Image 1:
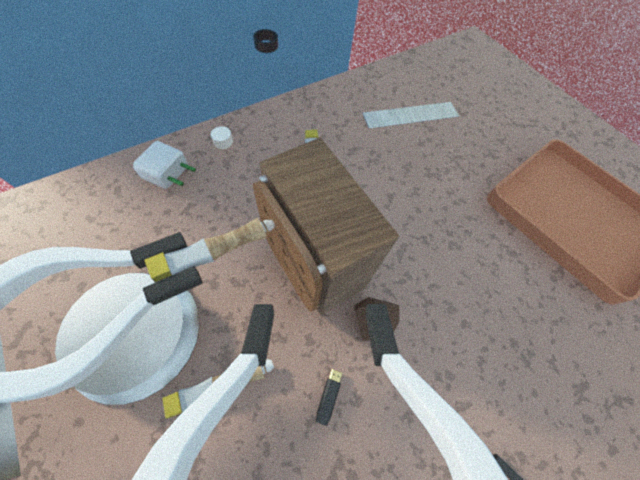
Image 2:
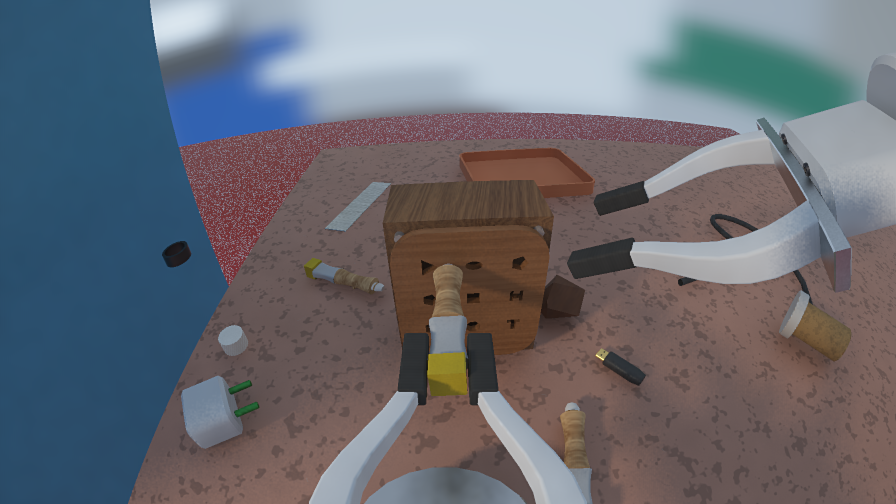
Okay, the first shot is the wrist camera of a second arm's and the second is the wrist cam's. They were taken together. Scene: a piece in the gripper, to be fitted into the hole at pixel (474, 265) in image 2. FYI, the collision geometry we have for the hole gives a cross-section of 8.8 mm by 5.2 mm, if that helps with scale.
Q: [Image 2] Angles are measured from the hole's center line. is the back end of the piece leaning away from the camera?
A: no
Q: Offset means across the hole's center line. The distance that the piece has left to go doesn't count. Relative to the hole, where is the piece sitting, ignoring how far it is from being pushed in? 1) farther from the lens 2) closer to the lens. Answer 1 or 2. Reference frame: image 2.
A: 2
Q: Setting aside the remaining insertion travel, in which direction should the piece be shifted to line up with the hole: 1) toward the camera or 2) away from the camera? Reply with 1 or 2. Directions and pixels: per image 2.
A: 2
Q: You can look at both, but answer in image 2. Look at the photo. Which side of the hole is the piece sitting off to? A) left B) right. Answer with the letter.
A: A
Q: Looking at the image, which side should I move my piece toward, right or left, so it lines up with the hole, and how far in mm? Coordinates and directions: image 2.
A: Right, 13 mm
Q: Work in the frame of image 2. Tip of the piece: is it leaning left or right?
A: Right.
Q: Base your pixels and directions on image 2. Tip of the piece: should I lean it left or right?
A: Left.
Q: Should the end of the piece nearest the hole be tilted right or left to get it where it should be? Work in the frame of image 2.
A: left
